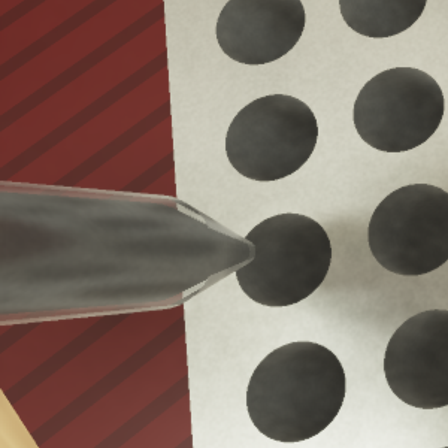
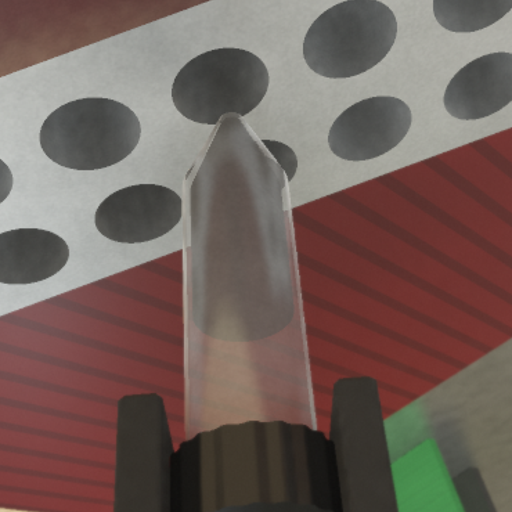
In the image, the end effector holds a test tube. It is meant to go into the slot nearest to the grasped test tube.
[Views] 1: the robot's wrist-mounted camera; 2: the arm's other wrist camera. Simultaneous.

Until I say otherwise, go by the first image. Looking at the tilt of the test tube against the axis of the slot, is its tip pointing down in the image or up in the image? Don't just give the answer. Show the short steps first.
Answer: Tip at [243, 251]
30 mm back along its center line: [27, 253]
If it were straight, that would be at [34, 204]
The difference has a component of 49.8 px down in the image
At about 9.02 px/mm, that's 49.8 / 9.02 = 5.5 mm
Its tail end leans asin(5.5 / 30) = 11° that way, so its tip points up in the image
So: up
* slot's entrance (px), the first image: [283, 259]
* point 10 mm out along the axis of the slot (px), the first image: [236, 248]
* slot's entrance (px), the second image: [220, 87]
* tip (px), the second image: [231, 121]
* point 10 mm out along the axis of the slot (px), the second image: [234, 128]
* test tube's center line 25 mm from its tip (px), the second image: [239, 241]
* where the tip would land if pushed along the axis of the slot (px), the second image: [219, 87]
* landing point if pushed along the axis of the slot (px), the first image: [282, 260]

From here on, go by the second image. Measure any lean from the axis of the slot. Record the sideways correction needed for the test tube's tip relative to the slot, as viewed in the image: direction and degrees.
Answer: Left, 10°

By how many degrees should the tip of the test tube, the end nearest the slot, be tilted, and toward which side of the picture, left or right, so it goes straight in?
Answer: 10° to the left

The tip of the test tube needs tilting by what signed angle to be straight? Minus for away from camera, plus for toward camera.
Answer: +3°

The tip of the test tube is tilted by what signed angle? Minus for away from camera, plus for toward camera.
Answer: -3°
